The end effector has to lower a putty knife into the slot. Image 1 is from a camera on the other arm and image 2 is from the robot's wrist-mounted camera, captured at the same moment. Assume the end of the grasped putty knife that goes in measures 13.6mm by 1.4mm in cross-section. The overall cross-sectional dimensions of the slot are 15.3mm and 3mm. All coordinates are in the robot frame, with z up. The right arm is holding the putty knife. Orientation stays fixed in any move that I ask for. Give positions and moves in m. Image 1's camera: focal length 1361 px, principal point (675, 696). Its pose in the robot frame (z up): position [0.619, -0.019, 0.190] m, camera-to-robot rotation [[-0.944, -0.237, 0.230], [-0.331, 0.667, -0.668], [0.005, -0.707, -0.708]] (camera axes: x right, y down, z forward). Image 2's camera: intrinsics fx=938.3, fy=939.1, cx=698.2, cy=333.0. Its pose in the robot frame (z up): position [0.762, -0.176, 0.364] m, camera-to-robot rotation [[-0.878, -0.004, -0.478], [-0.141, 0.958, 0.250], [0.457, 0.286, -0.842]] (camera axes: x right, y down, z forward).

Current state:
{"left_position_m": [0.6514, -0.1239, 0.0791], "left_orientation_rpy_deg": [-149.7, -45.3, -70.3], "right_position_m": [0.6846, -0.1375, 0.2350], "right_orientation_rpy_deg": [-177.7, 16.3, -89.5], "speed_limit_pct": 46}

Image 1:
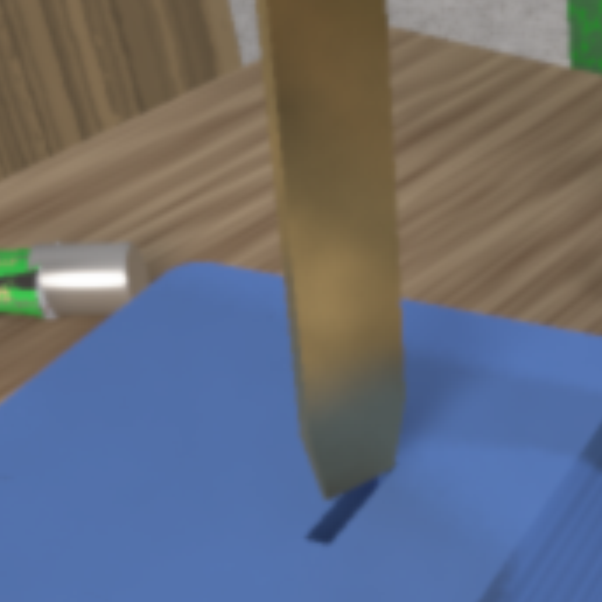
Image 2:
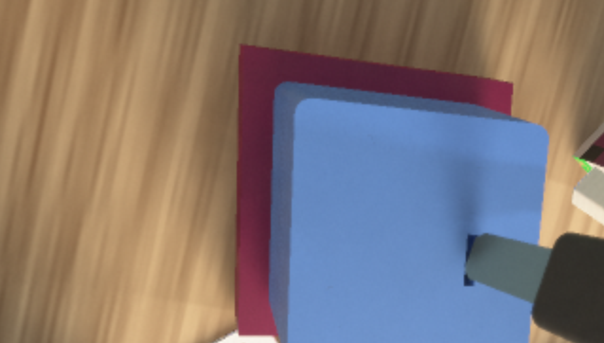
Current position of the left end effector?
[0.6514, -0.1239, 0.0791]
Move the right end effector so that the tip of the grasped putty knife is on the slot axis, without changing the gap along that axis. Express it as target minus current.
[-0.0002, 0.0021, 0.0000]
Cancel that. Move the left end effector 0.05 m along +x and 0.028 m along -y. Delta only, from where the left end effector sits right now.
[0.0500, -0.0280, 0.0000]
